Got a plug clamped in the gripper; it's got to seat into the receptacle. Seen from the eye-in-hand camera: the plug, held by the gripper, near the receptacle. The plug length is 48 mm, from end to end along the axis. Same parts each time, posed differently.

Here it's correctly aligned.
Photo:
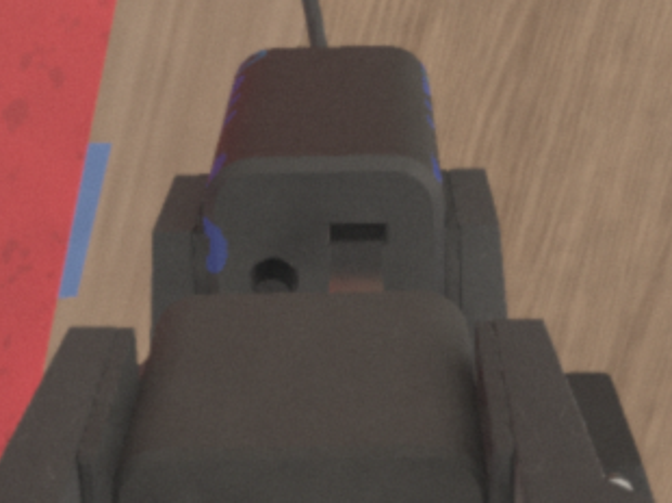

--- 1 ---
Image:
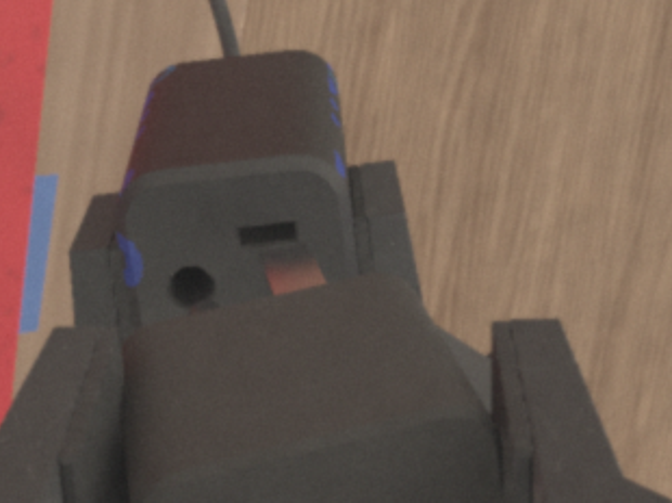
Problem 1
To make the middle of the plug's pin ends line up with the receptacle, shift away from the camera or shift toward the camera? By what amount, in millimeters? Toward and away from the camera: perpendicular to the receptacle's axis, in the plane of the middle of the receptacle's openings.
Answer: 1 mm away
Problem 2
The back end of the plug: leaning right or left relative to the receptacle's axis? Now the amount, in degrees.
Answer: 10 degrees right
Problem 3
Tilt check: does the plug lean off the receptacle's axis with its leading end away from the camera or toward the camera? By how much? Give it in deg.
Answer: 3 degrees away
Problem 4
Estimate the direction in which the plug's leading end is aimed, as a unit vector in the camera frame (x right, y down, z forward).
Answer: [-0.21, -0.24, 0.95]

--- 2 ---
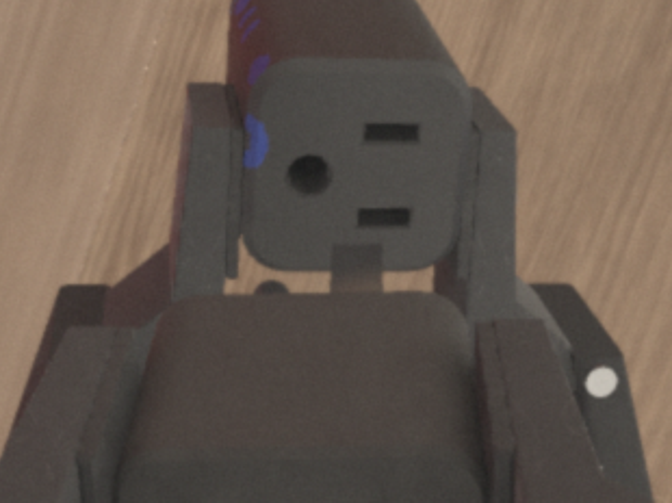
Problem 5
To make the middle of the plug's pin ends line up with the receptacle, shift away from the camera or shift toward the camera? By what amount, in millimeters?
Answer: 6 mm toward
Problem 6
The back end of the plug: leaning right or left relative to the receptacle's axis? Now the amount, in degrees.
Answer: 8 degrees left
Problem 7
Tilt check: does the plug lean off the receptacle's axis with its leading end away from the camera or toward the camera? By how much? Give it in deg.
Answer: 2 degrees away
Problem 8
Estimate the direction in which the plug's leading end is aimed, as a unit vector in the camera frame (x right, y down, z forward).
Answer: [0.03, -0.29, 0.96]

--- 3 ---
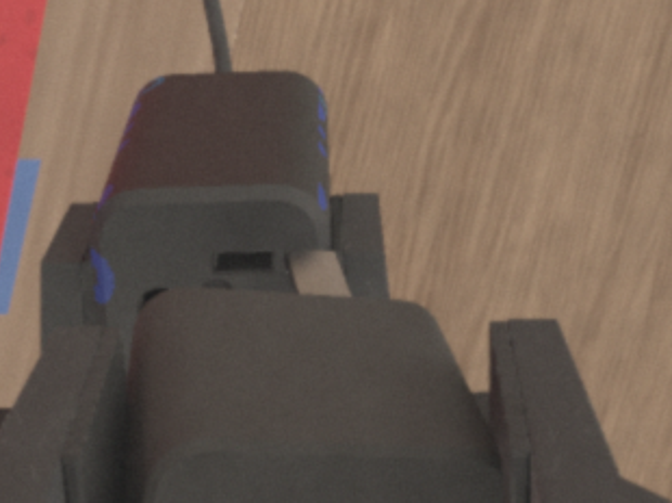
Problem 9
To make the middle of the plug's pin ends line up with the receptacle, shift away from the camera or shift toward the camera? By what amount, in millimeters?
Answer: 5 mm away
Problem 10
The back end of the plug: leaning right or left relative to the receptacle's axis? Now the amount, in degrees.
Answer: 9 degrees right
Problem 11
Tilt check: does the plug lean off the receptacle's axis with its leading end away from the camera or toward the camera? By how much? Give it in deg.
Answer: 1 degree away
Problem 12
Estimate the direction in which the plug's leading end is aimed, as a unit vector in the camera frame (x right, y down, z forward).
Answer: [-0.17, -0.28, 0.95]

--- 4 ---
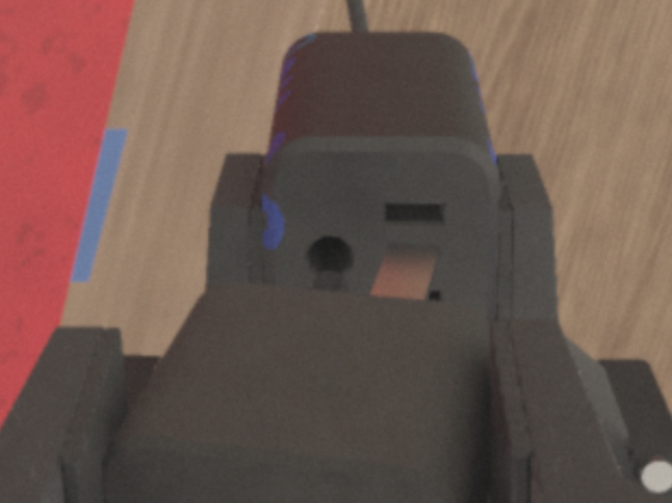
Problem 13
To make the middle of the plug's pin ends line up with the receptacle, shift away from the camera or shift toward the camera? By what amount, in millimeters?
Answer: 0 mm
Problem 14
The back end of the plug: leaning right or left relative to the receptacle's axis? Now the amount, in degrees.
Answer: 12 degrees left
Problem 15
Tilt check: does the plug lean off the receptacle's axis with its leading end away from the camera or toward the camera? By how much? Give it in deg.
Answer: 2 degrees toward
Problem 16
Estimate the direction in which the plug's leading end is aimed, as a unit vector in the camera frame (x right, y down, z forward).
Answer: [0.23, -0.31, 0.92]

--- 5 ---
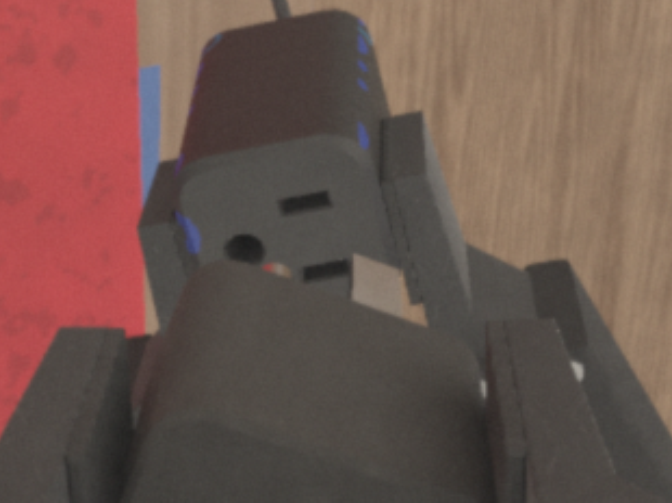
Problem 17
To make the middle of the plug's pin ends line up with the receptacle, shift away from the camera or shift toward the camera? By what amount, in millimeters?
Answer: 14 mm away
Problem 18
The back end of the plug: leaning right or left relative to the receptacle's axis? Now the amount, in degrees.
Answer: 1 degree left
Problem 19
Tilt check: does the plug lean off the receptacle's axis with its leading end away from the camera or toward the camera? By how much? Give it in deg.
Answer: 8 degrees away
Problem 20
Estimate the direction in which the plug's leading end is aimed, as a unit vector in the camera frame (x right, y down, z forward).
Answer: [0.03, -0.29, 0.96]

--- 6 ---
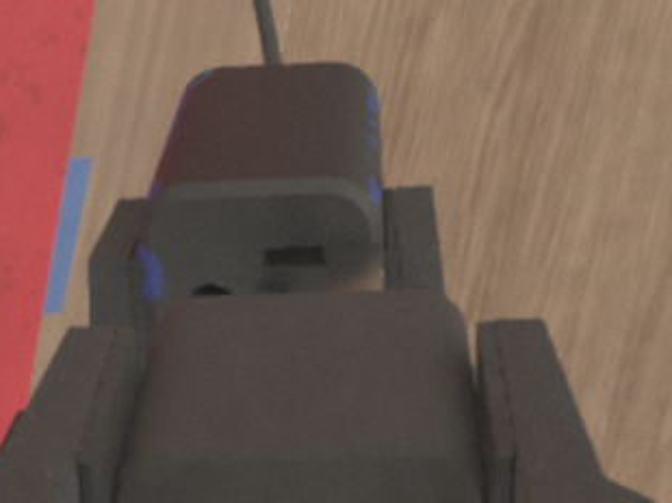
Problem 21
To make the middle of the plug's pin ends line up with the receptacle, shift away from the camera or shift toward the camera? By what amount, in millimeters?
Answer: 2 mm away
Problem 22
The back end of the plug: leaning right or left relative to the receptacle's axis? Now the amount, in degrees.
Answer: 0 degrees
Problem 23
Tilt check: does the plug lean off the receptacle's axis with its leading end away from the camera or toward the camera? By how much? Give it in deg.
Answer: 0 degrees
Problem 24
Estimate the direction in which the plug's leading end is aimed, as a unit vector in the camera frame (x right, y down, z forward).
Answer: [0.03, -0.29, 0.96]

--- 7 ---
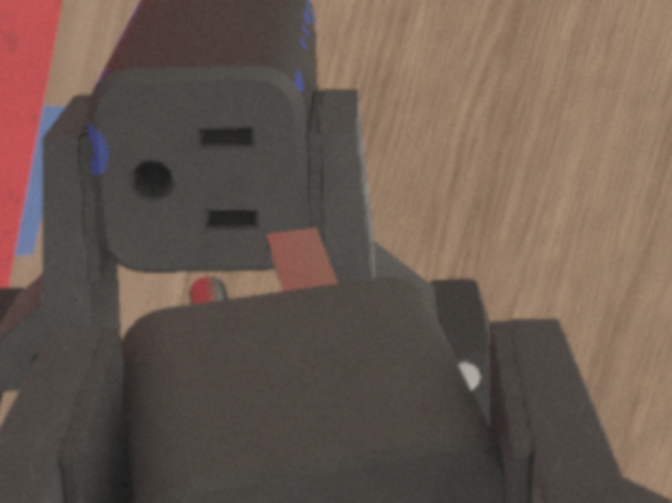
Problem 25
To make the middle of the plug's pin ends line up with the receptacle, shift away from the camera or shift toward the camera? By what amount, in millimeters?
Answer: 1 mm toward
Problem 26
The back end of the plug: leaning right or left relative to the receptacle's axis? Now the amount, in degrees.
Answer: 14 degrees right
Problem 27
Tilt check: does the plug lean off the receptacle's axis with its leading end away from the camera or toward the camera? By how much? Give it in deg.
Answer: 0 degrees
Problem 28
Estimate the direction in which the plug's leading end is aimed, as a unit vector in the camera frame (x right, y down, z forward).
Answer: [-0.20, -0.34, 0.92]
